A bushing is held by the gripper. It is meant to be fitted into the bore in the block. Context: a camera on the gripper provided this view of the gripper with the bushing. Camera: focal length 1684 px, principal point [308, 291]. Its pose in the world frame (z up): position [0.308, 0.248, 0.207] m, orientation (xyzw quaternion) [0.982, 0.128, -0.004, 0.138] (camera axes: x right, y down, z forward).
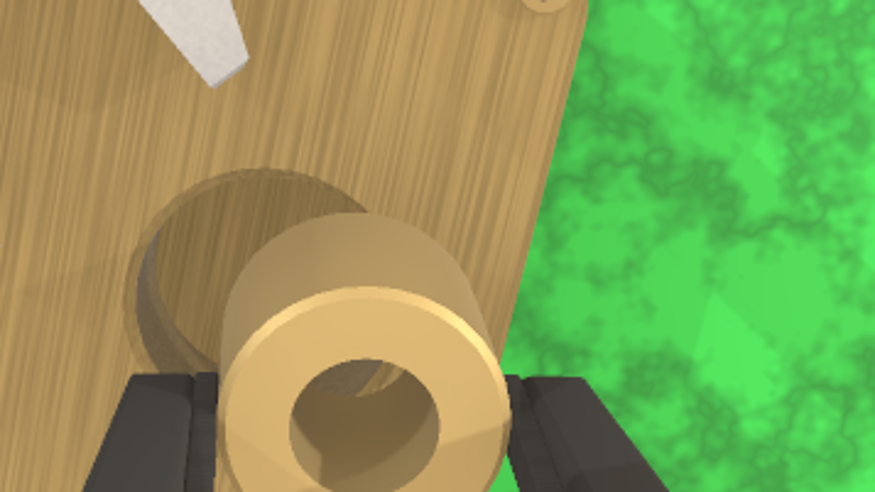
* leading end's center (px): [351, 336]
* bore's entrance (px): [265, 308]
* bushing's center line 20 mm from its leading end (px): [361, 408]
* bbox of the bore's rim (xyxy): [134, 179, 396, 431]
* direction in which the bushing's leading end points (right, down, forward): [-0.03, -0.33, 0.94]
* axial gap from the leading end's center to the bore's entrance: 10.2 mm
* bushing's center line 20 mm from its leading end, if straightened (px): [347, 397]
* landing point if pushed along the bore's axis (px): [353, 309]
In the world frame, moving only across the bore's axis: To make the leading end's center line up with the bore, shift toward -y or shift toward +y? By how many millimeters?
-y, 2.5 mm
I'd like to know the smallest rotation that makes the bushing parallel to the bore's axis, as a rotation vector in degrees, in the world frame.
[-2, -5, 0]
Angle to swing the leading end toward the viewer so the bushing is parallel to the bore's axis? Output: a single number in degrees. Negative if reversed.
-3
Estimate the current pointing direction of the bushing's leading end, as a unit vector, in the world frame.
[-0.08, 0.04, -1.00]
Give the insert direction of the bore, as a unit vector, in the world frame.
[0.00, 0.00, -1.00]
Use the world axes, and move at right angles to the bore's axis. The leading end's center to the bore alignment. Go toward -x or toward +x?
-x
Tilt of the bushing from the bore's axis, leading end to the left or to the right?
left
